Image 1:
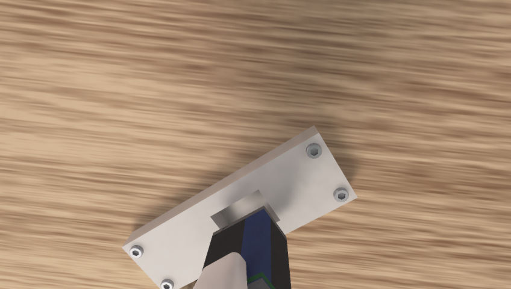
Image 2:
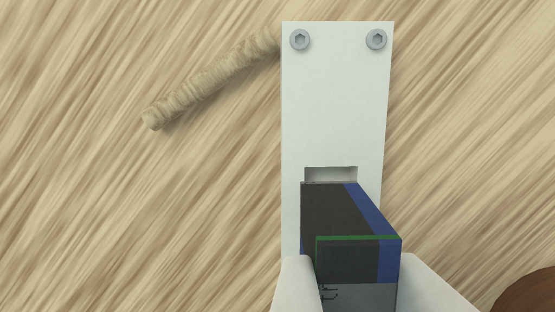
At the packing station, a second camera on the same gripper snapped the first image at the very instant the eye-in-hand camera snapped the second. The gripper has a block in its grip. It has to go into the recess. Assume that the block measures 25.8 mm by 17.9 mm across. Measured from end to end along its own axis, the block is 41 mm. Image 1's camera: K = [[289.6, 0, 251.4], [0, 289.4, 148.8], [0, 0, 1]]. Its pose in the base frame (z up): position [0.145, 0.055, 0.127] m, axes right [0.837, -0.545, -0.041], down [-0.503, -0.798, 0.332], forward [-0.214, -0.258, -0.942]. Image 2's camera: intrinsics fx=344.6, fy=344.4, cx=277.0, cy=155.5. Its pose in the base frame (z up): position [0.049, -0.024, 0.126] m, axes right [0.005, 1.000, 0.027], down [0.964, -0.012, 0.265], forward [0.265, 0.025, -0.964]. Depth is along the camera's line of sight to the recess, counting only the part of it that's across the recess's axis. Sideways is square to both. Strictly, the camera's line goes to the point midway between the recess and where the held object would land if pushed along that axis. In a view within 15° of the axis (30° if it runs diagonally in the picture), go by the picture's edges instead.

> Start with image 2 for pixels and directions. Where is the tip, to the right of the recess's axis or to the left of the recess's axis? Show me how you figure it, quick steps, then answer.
Tip at (326, 217), recess at (329, 202)
Gap along the axis ≈ 9.5 mm
Pushed straight in, it lands at (322, 205)
Its miss has a component of 8.3 px to the left
Scale that way ≈ 2.81 px/mm
Offset = 8.3 / 2.81 = 3.0 mm
Final answer: Left
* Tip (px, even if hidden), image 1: (249, 233)
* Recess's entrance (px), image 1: (245, 218)
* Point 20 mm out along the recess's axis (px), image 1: (241, 246)
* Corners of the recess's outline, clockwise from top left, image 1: (210, 216), (258, 189), (280, 220), (232, 245)
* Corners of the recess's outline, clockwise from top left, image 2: (304, 166), (357, 166), (353, 235), (303, 236)
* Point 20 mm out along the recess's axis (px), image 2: (341, 228)
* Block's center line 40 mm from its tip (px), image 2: (356, 294)
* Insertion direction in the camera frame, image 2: [-0.03, -0.27, 0.96]
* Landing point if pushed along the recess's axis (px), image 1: (250, 221)
